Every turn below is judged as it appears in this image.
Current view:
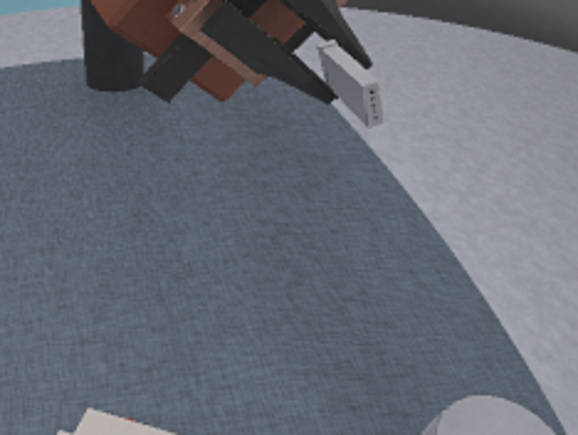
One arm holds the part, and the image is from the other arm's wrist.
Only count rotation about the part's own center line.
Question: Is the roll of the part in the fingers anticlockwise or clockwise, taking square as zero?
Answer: clockwise
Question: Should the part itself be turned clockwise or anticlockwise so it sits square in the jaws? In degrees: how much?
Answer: 30 deg anticlockwise
